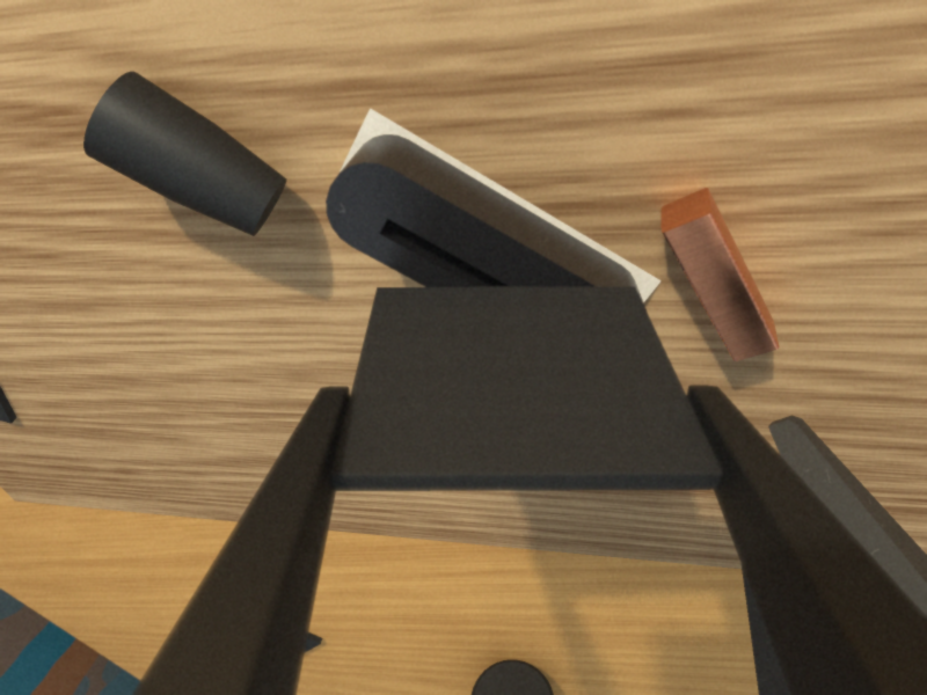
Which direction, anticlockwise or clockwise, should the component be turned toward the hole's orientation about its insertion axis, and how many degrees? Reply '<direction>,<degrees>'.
clockwise,30
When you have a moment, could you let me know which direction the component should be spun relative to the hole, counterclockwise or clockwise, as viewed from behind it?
Clockwise
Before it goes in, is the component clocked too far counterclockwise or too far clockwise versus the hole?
counterclockwise
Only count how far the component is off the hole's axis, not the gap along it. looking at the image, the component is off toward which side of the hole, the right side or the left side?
the right side
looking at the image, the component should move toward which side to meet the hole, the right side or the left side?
the left side
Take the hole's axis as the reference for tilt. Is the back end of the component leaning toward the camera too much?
No
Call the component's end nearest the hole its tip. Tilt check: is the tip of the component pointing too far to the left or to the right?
left
